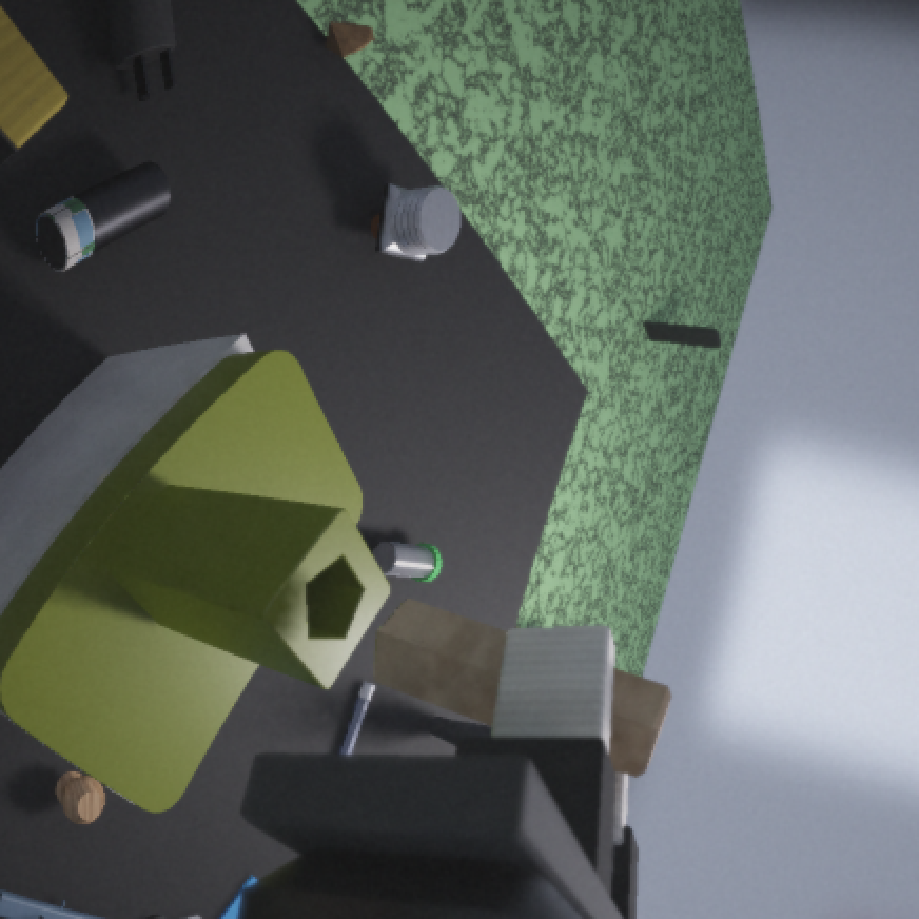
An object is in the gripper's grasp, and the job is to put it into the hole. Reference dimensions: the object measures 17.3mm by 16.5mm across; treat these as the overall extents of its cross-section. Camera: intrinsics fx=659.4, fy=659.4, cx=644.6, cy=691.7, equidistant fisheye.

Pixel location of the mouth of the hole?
[334, 601]
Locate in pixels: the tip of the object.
[391, 641]
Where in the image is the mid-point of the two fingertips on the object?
[574, 679]
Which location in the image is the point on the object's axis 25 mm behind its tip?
[505, 682]
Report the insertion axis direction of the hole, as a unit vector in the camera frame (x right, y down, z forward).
[-0.94, -0.26, 0.24]
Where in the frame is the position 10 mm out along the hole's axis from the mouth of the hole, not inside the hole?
[370, 611]
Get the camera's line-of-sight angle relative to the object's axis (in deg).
65
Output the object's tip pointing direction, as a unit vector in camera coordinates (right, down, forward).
[-0.94, -0.32, 0.06]
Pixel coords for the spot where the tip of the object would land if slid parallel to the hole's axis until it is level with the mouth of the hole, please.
[344, 627]
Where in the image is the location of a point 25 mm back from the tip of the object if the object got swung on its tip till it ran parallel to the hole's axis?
[498, 672]
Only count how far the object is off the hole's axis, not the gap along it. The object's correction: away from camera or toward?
Toward the camera.
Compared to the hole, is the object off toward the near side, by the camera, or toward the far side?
Toward the far side, 5.3 mm.
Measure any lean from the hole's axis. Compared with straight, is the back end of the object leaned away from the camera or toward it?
Away from the camera
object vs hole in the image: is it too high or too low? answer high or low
low
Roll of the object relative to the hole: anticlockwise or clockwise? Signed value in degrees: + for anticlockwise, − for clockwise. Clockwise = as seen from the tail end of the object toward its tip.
0
